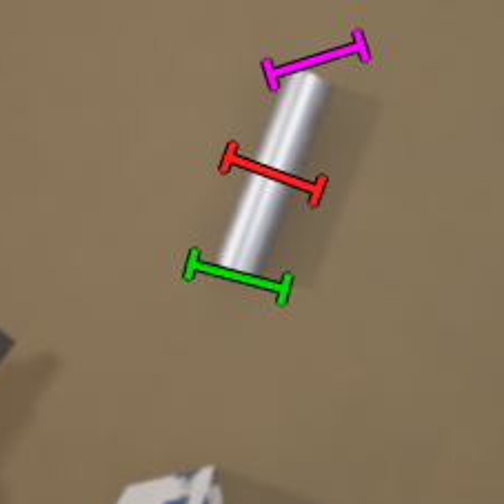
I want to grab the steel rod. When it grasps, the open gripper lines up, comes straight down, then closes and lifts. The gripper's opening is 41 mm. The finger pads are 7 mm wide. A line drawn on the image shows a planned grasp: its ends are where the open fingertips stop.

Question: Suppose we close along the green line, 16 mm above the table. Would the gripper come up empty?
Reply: Yes.
